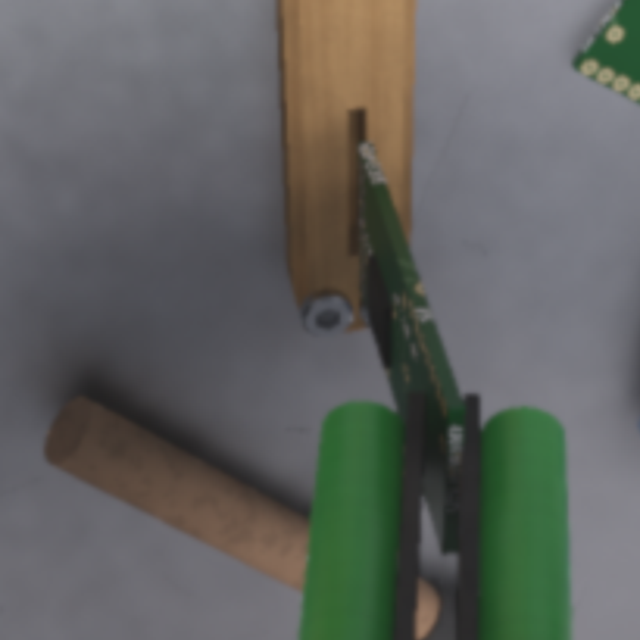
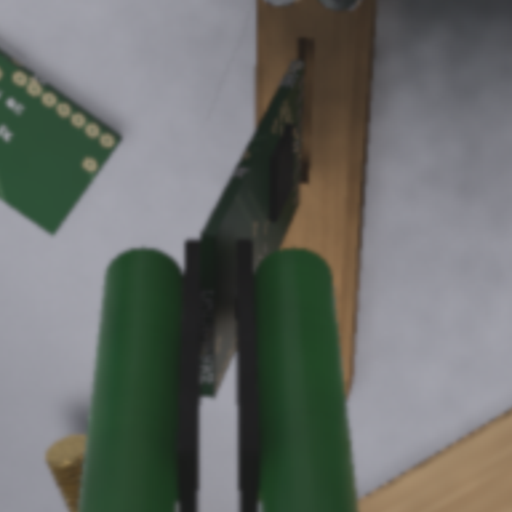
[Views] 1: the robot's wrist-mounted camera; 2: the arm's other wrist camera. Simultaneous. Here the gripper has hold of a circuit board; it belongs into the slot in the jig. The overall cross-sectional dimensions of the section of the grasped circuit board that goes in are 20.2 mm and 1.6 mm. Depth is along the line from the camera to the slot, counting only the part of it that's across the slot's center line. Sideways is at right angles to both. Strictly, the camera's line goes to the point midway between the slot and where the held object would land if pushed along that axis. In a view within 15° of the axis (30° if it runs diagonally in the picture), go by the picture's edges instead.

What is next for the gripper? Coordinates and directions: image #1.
It's lined up and straight, so guide it straight in.

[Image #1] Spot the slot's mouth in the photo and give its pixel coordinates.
[357, 184]

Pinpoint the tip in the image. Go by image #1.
[364, 215]

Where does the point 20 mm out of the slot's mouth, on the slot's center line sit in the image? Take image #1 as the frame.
[391, 290]

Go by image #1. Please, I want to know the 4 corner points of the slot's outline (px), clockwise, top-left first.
[347, 109], [367, 107], [367, 255], [348, 257]

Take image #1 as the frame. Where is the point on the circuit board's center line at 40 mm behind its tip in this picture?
[442, 452]

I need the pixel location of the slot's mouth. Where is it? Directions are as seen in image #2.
[303, 112]

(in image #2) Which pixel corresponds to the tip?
[296, 133]

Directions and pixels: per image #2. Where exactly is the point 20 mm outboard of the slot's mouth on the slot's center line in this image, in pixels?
[270, 183]

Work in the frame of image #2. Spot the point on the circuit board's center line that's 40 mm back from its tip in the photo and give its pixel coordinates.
[218, 296]

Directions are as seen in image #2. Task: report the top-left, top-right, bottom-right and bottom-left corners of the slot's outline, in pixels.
[297, 36], [315, 38], [309, 184], [292, 182]

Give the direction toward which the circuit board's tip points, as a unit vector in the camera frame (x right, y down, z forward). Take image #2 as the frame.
[0.25, -0.54, 0.81]

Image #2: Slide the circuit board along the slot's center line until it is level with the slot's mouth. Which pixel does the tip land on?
[305, 113]

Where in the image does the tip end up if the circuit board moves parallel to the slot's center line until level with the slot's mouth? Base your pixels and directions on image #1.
[355, 184]
